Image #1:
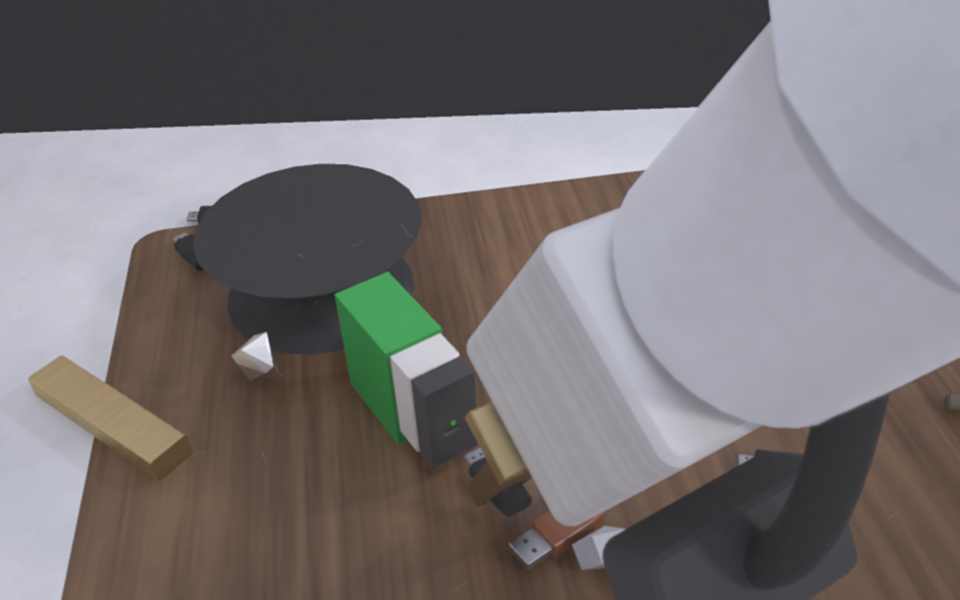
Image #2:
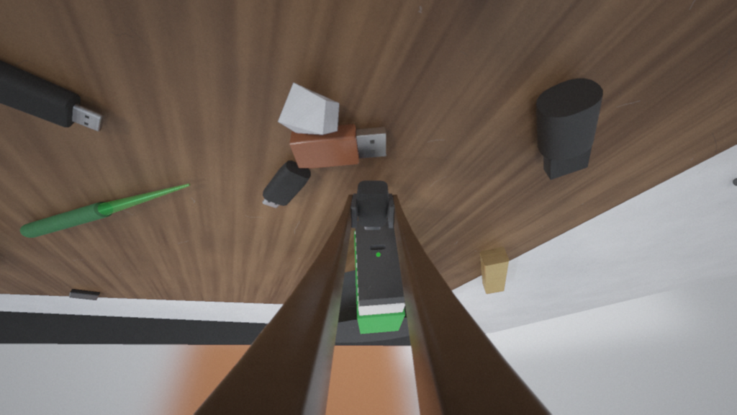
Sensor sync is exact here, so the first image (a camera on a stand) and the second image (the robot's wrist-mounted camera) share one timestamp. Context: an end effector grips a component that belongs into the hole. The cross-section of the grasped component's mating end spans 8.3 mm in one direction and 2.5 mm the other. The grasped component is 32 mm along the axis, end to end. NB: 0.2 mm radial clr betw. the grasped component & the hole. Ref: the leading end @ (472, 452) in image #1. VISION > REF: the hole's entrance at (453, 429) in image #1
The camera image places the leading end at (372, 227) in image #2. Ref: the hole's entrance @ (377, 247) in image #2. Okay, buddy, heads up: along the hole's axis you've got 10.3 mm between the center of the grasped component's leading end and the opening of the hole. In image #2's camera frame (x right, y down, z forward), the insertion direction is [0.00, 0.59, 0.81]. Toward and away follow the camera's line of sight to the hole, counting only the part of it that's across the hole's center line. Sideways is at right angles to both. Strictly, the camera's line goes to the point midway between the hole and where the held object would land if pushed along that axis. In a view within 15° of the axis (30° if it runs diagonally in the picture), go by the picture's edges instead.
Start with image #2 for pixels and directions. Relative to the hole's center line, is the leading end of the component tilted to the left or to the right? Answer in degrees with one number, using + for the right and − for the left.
0

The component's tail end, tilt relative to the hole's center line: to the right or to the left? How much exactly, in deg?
0°

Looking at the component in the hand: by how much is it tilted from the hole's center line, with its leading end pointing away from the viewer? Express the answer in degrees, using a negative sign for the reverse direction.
0

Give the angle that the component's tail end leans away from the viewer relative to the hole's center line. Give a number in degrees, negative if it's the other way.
0

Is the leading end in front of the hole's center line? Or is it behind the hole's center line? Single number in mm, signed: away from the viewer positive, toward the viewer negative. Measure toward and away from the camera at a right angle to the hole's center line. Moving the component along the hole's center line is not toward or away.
6

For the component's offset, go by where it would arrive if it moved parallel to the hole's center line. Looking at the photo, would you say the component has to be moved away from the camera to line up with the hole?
No

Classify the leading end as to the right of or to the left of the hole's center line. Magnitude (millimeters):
Left, 3 mm

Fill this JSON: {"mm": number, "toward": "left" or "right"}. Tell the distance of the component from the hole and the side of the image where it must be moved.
{"mm": 3, "toward": "right"}
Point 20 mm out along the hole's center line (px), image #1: (480, 461)
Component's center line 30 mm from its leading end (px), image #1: (515, 502)
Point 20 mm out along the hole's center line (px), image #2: (378, 227)
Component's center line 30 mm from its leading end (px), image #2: (372, 190)
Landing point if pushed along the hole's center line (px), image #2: (372, 237)
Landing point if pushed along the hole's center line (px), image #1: (458, 436)

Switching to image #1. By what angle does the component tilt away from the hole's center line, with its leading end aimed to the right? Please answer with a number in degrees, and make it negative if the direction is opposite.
0
